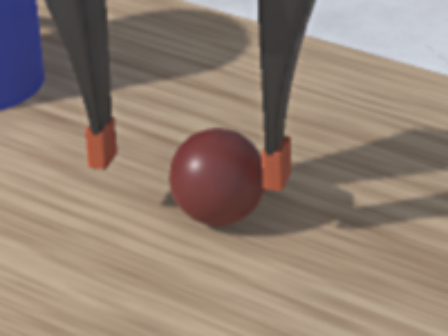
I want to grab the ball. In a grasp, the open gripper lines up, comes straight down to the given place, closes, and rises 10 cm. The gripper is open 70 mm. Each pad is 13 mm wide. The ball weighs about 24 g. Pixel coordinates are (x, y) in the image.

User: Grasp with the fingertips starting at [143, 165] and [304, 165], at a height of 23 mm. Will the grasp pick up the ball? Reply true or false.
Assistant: true
